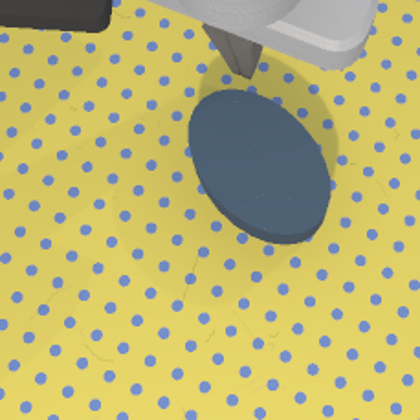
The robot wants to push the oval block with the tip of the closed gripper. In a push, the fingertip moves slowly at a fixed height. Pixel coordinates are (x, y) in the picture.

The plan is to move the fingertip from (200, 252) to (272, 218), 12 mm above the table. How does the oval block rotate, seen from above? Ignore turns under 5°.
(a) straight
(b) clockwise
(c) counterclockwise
c

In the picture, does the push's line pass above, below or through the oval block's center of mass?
Below it

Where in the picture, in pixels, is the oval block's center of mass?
(259, 167)

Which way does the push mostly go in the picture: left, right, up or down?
right
